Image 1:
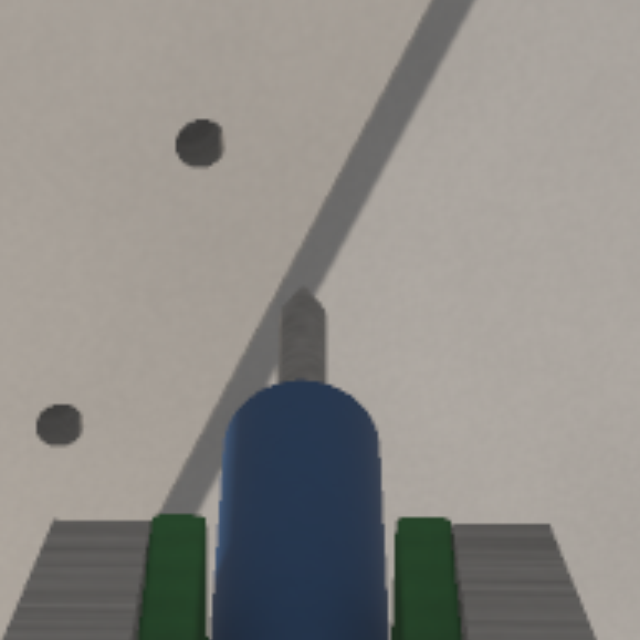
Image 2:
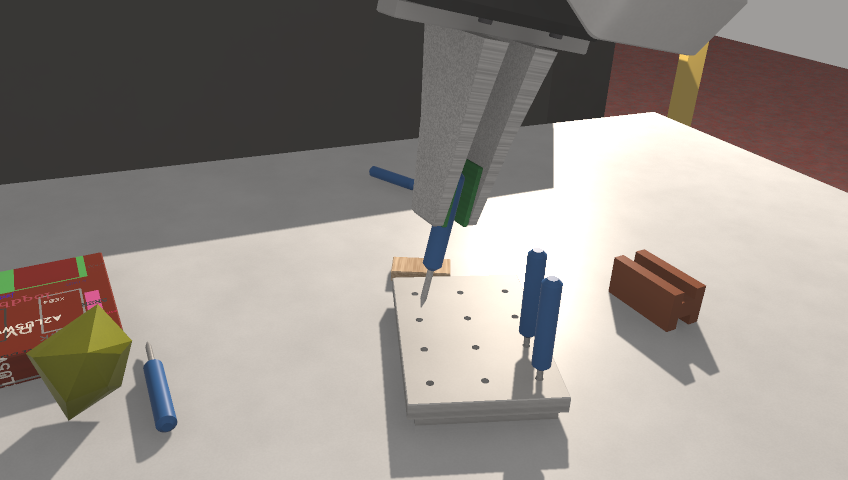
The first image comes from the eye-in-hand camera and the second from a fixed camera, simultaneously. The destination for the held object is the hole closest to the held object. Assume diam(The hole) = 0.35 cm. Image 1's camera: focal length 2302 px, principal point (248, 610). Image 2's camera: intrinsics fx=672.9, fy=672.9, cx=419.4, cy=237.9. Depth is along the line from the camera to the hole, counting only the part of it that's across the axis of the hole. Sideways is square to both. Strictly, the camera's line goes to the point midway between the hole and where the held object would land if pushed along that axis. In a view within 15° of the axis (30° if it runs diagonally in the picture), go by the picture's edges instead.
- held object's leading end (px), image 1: (303, 289)
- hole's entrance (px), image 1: (200, 143)
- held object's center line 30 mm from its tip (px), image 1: (300, 540)
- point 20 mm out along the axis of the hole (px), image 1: (259, 266)
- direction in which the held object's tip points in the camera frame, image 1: [0.02, -0.53, 0.85]
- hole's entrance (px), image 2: (424, 349)
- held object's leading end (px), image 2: (421, 307)
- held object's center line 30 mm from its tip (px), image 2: (437, 244)
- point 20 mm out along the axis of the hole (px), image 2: (425, 311)
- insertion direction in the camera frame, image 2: [-0.03, 0.89, 0.46]
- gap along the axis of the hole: 22.8 mm
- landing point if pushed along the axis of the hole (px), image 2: (419, 350)
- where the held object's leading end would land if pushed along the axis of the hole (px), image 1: (231, 147)
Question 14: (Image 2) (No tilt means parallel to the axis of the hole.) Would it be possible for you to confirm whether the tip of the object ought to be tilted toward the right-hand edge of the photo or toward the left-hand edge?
It ought to be tilted toward the right-hand edge.
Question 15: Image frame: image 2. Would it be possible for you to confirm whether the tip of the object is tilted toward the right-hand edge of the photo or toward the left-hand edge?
It is tilted toward the left-hand edge.
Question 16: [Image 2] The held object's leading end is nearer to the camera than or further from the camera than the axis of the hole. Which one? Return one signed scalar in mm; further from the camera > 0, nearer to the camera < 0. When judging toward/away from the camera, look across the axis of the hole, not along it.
-0.8
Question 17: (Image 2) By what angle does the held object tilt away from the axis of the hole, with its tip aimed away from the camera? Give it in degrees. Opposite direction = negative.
-6
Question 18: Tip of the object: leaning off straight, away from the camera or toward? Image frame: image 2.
Toward
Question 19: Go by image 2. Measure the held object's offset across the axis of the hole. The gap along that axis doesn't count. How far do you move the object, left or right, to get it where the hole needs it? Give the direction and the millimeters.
2.0 mm right
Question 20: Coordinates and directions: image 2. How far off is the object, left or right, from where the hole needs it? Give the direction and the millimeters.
2.0 mm left
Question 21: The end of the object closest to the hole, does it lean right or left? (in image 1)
It leans right.
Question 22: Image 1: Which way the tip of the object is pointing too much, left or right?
It points too much to the right.
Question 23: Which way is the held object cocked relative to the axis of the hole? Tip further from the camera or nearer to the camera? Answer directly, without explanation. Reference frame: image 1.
further
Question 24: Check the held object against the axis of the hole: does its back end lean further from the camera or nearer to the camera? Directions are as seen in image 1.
nearer
